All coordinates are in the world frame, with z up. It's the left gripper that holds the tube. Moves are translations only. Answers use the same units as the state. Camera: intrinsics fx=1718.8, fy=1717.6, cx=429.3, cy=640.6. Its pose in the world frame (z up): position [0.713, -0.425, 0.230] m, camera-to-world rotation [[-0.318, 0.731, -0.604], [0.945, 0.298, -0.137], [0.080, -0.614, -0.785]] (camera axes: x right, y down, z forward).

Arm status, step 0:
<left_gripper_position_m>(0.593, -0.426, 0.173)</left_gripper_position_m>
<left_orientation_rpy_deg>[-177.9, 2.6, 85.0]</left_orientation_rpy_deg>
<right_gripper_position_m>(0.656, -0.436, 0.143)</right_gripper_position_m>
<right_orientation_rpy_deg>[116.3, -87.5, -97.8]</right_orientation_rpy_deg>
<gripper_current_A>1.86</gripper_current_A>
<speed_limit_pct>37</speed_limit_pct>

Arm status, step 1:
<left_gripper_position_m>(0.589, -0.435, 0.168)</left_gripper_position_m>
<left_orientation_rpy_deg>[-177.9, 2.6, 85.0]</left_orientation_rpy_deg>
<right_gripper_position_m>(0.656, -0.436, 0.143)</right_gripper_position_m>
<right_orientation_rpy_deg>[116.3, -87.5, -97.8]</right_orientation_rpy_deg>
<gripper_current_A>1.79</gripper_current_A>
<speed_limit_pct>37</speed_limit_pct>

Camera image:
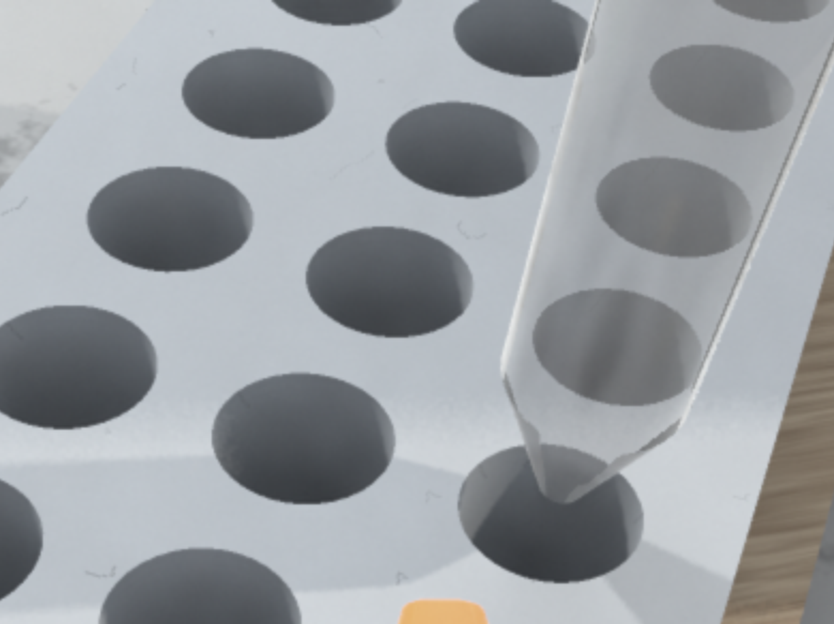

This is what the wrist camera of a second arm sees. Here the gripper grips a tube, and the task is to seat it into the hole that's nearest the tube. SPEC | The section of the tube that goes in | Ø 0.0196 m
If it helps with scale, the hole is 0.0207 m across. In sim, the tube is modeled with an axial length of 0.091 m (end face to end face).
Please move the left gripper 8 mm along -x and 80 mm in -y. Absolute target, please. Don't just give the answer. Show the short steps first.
Now at (0.589, -0.435, 0.168)
Move by (-0.008, -0.080, 0.000)
x: 0.589 - 0.008 = 0.581
y: -0.435 - 0.080 = -0.515
z: 0.168 + 0.000 = 0.168
Final answer: (0.581, -0.515, 0.168)

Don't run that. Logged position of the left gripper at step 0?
(0.593, -0.426, 0.173)

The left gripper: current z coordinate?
0.168 m
